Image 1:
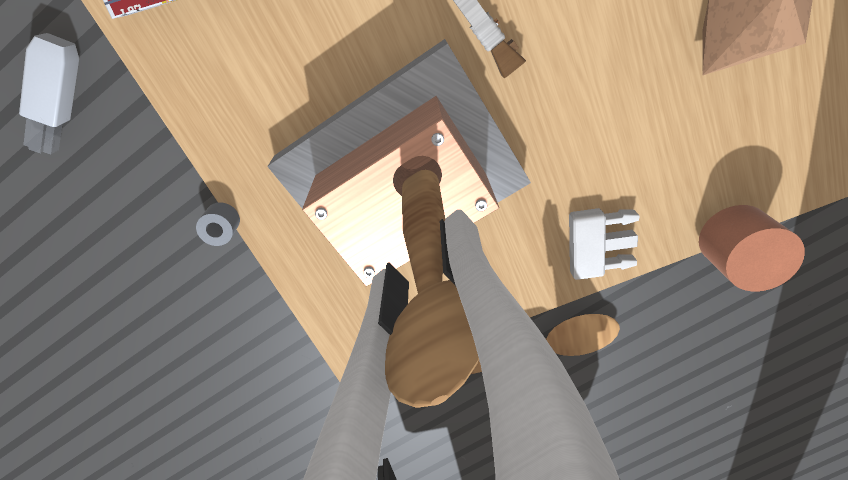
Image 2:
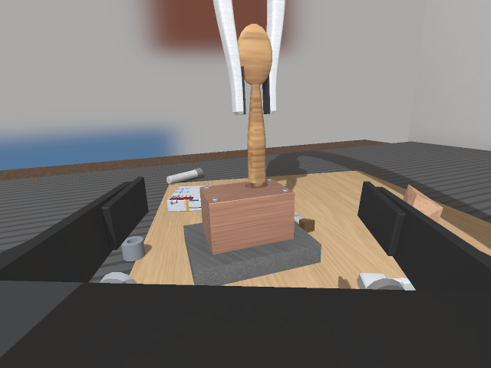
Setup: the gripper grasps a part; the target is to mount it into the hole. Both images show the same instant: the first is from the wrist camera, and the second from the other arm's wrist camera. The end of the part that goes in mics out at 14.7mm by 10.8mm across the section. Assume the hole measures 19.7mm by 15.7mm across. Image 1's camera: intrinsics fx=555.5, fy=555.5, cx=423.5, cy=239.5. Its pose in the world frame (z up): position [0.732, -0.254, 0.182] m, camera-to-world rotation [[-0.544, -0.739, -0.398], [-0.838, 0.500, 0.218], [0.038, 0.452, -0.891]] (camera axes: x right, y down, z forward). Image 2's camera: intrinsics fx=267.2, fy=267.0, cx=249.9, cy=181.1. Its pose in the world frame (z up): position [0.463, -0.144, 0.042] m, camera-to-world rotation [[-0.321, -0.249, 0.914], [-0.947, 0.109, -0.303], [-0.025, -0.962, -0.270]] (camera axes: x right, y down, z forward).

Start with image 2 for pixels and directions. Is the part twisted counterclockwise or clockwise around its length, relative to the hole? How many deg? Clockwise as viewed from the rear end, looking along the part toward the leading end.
0°
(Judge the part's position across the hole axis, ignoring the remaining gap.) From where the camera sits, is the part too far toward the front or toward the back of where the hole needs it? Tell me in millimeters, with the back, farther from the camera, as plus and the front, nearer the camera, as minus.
-1.9 mm
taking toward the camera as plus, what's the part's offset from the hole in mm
+1.9 mm
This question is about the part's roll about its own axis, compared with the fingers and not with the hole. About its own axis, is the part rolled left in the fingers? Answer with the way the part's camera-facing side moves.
yes
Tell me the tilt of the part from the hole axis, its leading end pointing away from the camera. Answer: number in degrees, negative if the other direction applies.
0
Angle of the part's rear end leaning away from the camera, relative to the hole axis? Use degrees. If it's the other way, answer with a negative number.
0
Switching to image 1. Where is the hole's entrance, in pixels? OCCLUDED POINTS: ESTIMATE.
(417, 177)
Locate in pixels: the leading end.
(420, 182)
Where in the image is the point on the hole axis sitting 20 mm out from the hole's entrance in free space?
(418, 197)
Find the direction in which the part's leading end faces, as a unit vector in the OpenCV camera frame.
[-0.04, -0.45, 0.89]
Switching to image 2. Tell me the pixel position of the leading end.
(257, 185)
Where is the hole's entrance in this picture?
(256, 185)
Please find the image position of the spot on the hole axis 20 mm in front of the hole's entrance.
(256, 161)
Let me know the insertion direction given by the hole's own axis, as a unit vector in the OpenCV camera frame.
[0.02, 0.96, 0.27]
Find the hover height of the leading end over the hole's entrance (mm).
0.2 mm
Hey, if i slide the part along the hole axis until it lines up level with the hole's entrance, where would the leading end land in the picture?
(257, 185)
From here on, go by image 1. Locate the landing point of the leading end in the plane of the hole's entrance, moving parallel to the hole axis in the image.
(420, 181)
